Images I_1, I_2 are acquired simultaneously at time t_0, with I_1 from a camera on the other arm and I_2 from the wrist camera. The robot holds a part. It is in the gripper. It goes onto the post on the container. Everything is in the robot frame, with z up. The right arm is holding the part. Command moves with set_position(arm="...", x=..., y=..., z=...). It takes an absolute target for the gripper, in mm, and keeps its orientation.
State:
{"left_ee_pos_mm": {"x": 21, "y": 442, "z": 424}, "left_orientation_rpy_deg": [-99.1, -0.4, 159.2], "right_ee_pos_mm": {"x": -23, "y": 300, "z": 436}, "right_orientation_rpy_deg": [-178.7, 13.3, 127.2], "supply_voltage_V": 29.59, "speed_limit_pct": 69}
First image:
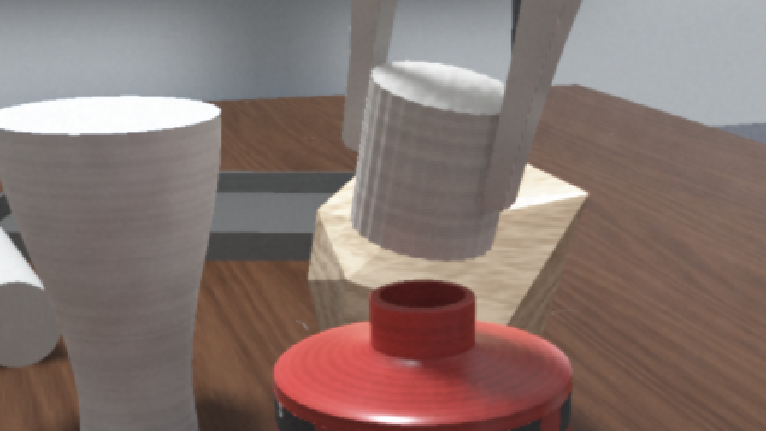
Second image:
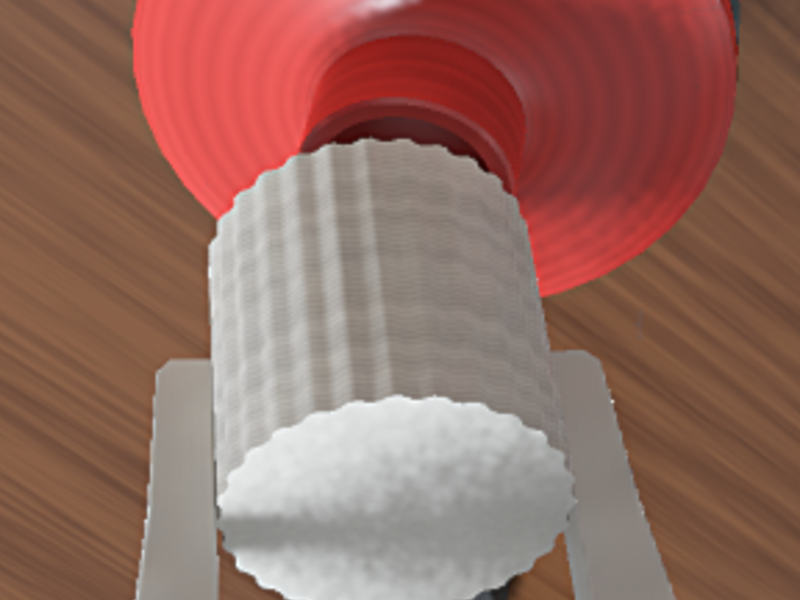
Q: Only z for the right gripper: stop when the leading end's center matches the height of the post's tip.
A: set_position(arm="right", x=-23, y=300, z=424)
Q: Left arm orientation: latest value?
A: [-99.1, -0.4, 159.2]
